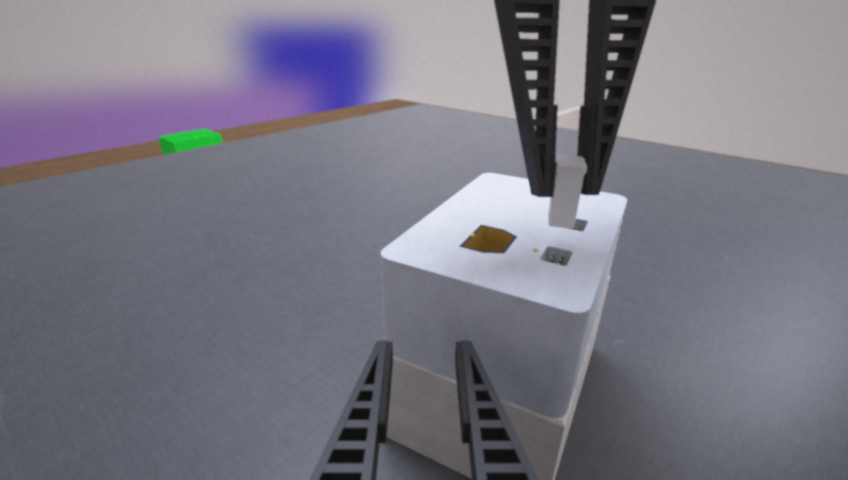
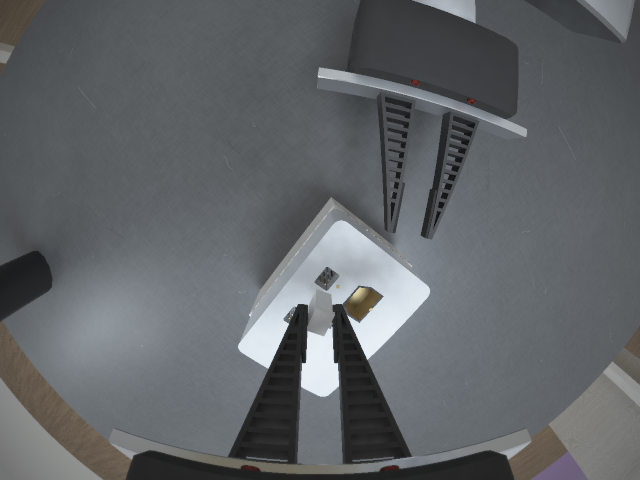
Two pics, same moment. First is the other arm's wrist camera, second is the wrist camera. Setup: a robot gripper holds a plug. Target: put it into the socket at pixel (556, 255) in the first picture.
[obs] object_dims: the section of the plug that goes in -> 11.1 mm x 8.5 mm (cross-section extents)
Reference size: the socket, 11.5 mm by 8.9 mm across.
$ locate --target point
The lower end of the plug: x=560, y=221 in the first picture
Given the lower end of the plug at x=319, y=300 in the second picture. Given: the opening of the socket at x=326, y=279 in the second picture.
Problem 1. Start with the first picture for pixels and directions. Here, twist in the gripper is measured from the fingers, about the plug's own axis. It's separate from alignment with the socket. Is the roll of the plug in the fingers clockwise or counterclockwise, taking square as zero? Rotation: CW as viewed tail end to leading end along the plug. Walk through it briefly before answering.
Across its leading end, its midline runs from x=547, y=220 to x=573, y=222
Square in the fingers, that would run from x=548, y=222 to x=571, y=220
So it's rolled about 22° clockwise
So: Clockwise
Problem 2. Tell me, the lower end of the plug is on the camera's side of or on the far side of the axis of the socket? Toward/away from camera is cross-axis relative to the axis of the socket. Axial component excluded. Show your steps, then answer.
The first picture: leading end at x=560, y=221, socket at x=556, y=255
The second picture: leading end at x=319, y=300, socket at x=326, y=279
Let g be the gap along the axis, d the offset away from the first picture's camera, and s the offset to the right in the first picture
s ≈ -0.6 mm
In the first picture it looks 12.0 mm out along the axis: 0.89 g + 0.47 d = 12.0
In the second picture it looks 10.7 mm out along the axis: 0.38 g + 0.77 d - 0.5 s = 10.7
Solving: g = 8.6 mm, d = 9.3 mm
So: Far side
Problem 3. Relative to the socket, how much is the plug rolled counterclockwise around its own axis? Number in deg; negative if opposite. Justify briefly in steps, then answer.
Across its leading end, its midline runs from x=547, y=220 to x=573, y=222
Matched to the socket, that would run from x=548, y=218 to x=572, y=223
So it's rolled about 15° counterclockwise
So: 15
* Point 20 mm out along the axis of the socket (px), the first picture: x=565, y=200
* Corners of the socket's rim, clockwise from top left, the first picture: x=547, y=245, x=573, y=251, x=566, y=266, x=539, y=259
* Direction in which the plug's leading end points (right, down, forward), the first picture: [-0.01, 0.89, 0.45]
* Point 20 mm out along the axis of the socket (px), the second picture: x=328, y=295
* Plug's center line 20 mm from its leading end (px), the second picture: x=320, y=320
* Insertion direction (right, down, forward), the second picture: [-0.01, -0.25, 0.97]
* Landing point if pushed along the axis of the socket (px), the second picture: x=319, y=293
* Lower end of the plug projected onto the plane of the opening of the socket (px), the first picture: x=556, y=243
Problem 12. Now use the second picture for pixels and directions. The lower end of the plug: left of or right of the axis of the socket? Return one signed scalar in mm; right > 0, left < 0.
-4.1
